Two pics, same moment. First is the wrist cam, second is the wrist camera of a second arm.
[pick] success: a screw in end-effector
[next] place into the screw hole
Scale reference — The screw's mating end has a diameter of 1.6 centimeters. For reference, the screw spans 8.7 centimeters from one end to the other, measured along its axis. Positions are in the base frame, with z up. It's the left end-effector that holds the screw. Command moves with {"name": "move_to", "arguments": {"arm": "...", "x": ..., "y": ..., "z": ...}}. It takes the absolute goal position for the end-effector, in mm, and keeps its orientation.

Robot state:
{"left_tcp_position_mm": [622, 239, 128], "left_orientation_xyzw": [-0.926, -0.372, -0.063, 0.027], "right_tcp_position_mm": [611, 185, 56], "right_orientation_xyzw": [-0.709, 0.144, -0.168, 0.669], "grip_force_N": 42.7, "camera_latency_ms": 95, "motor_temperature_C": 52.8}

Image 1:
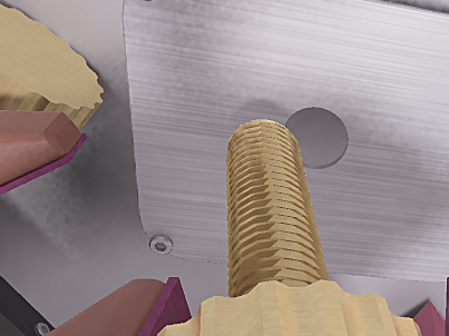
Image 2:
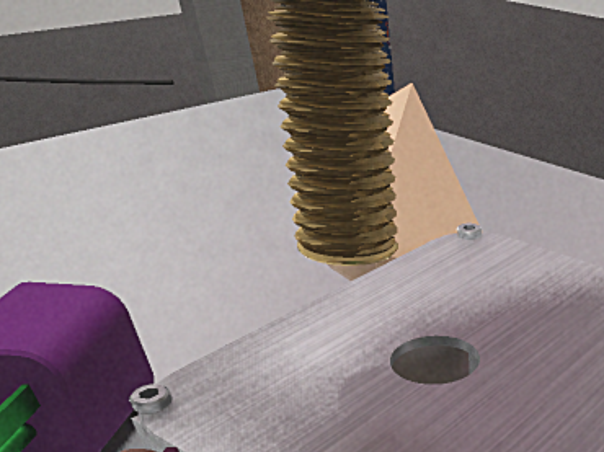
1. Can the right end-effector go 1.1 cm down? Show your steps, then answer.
Now at [611, 185, 56]
Move by [0, 0, -11]
x: 611 + 0 = 611
y: 185 + 0 = 185
z: 56 - 11 = 45
Answer: {"name": "move_to", "arguments": {"arm": "right", "x": 611, "y": 185, "z": 45}}
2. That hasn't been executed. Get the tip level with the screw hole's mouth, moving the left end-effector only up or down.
{"name": "move_to", "arguments": {"arm": "left", "x": 622, "y": 239, "z": 104}}
